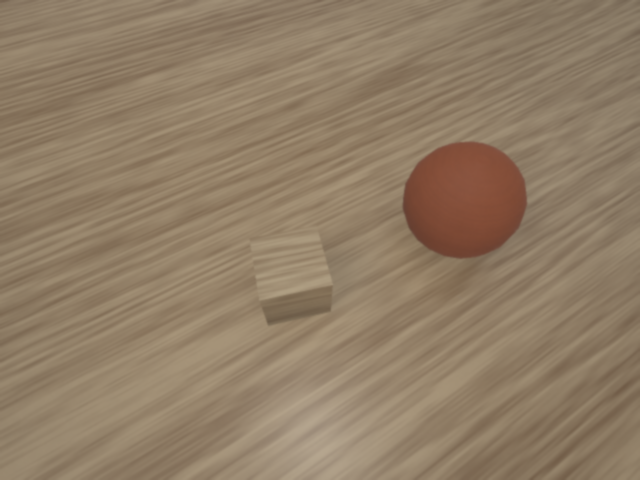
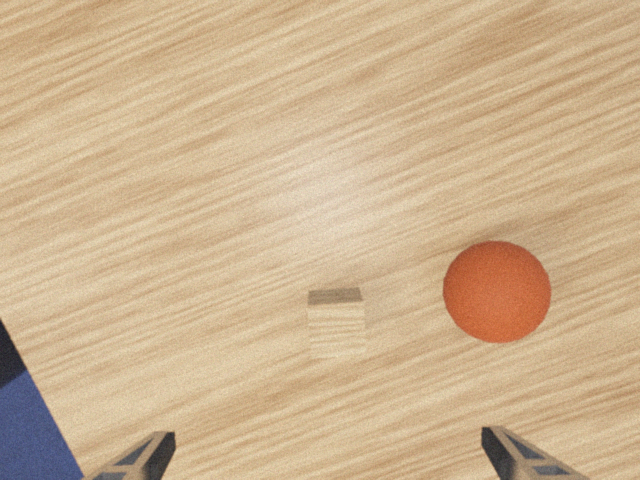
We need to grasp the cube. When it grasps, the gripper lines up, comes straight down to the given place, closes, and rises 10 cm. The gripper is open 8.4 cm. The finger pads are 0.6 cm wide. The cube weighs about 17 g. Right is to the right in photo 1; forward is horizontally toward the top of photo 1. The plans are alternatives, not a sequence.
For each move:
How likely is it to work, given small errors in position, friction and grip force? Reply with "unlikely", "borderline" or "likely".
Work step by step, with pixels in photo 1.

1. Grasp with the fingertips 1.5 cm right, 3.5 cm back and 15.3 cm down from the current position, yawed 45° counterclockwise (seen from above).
Open fingertips: (242, 408) and (354, 256)
Their height above the table: 0.9 cm
Way in: clear.
The fingers overlap it by 2.2 cm from their tips.
They meet a corner or a slope.
That's too steep for friction to hold.
Answer: unlikely

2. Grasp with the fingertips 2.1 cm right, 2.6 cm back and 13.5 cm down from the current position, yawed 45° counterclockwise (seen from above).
Open fingertips: (253, 372) and (369, 219)
Their height above the table: 2.7 cm
Way in: clear.
The fingers overlap it by 0.4 cm from their tips.
They meet a corner or a slope.
That's too steep for friction to hold.
Answer: unlikely

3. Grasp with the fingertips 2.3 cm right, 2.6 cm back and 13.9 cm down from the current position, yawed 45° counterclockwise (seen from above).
Open fingertips: (258, 376) and (371, 224)
Their height above the table: 2.3 cm
Way in: clear.
The fingers overlap it by 0.8 cm from their tips.
They meet a corner or a slope.
That's too steep for friction to hold.
Answer: unlikely

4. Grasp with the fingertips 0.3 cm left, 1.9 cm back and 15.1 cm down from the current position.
Open fingertips: (174, 303) and (354, 273)
Their height above the table: 1.1 cm
Way in: clear.
The fingers overlap it by 2.0 cm from their tips.
Width at the pads: 2.9 cm
Once gripped, the pads press on it head-on.
Weight: about 17 g
Center of mass: (291, 276), 0.2 cm horizontally from the middle of where it's gripped
The pads can hold that.
Answer: likely

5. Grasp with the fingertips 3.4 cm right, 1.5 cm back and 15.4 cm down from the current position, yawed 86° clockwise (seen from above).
Open fingertips: (323, 214) and (375, 372)
Their height above the table: 0.8 cm
Way in: clear.
Between the pads: nothing. They close 0.6 cm to the side of it.
Answer: unlikely

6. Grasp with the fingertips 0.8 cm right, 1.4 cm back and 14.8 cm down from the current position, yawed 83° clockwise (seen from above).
Open fingertips: (269, 206) and (316, 364)
Their height above the table: 1.4 cm
Way in: clear.
The fingers overlap it by 1.6 cm from their tips.
Width at the pads: 3.0 cm
Once gripped, the pads press on it head-on.
Weight: about 17 g
Center of mass: (291, 276), 0.1 cm horizontally from the middle of where it's gripped
The pads can hold that.
Answer: likely
